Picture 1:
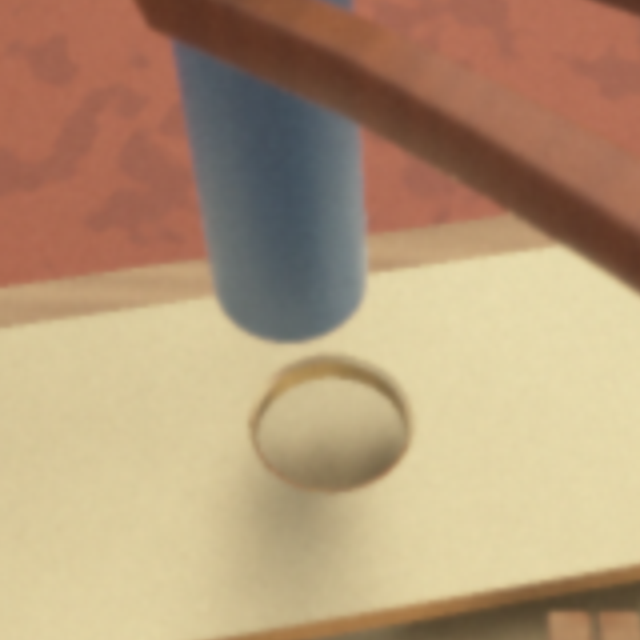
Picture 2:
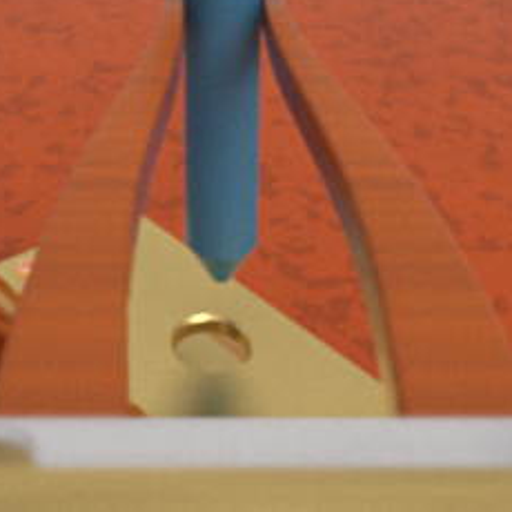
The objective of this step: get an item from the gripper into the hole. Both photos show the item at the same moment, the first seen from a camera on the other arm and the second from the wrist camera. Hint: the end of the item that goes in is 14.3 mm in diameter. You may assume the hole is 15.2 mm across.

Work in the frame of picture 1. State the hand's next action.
Tilt the item's top 2° to the right, pivoting on its tip. Shift the item 3.2 mm to the right and 3.6 mm toward the viewer. Then guide it straight in.
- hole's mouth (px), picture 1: (331, 421)
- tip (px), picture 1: (296, 329)
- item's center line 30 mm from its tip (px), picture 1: (274, 132)
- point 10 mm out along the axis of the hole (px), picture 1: (331, 366)
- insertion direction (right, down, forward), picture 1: [-0.08, 0.52, 0.85]
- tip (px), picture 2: (220, 277)
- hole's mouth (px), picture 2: (211, 342)
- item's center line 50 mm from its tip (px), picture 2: (222, 36)
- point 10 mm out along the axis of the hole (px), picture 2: (214, 297)
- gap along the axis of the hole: 11.1 mm
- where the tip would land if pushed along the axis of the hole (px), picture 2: (217, 327)
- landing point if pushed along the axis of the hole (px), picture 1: (299, 392)
